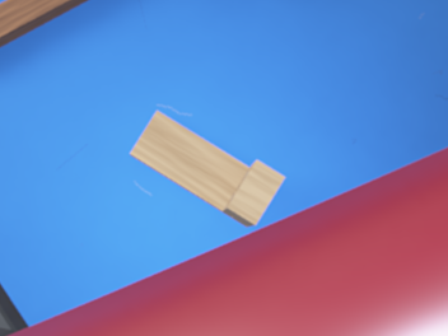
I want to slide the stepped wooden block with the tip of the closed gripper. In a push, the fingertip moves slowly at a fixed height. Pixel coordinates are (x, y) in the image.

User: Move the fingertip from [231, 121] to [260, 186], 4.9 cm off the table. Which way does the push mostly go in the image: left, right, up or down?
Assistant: down

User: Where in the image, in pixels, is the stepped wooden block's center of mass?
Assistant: [223, 180]

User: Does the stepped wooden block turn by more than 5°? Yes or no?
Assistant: Yes
